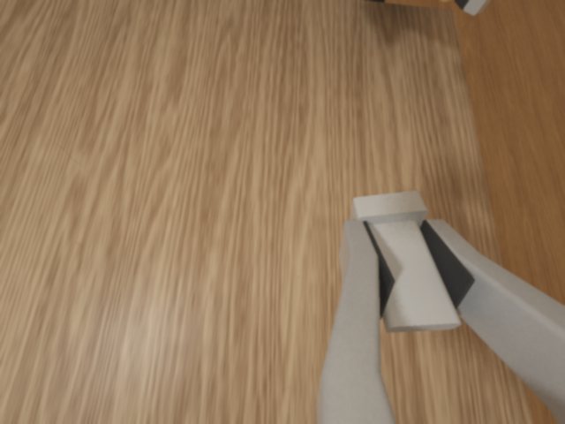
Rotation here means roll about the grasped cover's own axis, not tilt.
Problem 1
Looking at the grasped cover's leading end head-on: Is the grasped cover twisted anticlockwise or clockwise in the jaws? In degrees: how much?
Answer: Clockwise, 7.7 degrees

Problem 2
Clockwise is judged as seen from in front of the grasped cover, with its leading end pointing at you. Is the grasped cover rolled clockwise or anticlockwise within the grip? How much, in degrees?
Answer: Clockwise, 7.7 degrees
